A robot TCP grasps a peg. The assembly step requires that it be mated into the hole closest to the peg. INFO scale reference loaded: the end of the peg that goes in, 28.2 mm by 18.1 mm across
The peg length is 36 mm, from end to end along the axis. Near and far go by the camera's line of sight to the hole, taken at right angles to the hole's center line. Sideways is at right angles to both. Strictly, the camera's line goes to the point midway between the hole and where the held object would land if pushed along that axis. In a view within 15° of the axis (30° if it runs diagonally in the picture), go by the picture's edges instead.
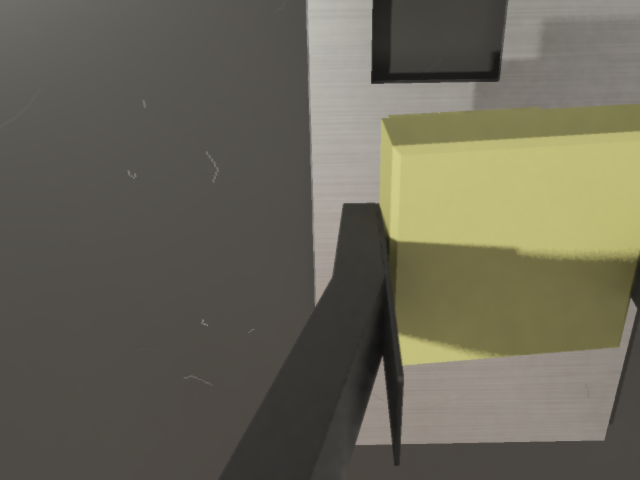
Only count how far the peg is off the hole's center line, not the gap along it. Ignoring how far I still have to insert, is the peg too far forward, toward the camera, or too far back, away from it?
It's too far back.

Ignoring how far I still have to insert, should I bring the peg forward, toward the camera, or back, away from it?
I should bring it forward.

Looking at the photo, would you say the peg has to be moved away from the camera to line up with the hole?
No

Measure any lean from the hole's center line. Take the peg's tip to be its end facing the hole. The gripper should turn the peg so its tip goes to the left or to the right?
So the tip goes to the right.

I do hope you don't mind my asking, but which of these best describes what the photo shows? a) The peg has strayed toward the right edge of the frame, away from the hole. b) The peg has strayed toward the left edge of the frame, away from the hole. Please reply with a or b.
b
